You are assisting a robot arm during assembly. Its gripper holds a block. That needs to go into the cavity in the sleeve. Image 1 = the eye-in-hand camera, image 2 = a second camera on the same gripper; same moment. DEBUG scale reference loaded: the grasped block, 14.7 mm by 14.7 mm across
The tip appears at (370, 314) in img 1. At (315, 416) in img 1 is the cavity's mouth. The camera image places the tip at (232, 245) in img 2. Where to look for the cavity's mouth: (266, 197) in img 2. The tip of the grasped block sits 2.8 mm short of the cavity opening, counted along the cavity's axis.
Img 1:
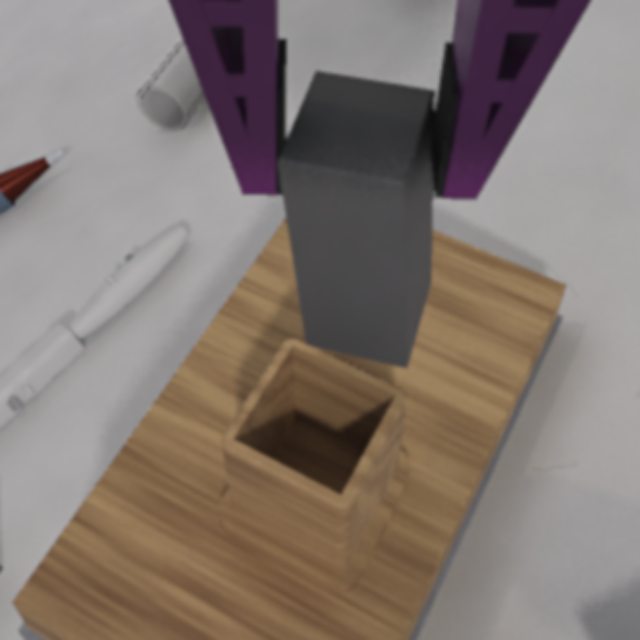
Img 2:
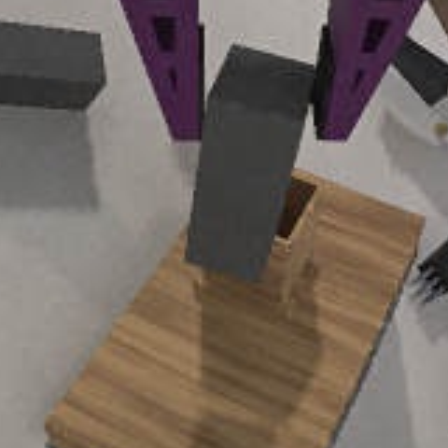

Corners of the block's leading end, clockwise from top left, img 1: (335, 262), (431, 282), (407, 369), (306, 346)
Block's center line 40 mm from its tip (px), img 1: (358, 127)
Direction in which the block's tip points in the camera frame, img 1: [0.08, 0.65, 0.76]
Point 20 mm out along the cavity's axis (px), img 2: (276, 127)
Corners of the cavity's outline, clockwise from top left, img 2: (248, 158), (318, 186), (287, 240), (213, 209)
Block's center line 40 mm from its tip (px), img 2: (265, 83)
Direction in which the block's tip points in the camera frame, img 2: [-0.12, 0.74, 0.66]
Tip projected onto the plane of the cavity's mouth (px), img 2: (231, 254)
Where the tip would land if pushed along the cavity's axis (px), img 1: (369, 324)

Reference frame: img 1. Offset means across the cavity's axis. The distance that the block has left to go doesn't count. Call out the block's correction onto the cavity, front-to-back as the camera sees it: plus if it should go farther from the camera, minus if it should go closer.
-15 mm

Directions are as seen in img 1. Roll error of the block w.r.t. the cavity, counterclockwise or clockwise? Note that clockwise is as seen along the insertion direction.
Counterclockwise

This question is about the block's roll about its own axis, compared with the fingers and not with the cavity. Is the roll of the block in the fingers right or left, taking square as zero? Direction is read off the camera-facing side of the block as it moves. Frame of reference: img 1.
Left

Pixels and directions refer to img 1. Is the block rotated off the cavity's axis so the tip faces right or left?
Right

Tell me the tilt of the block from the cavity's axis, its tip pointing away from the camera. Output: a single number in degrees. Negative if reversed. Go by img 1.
1
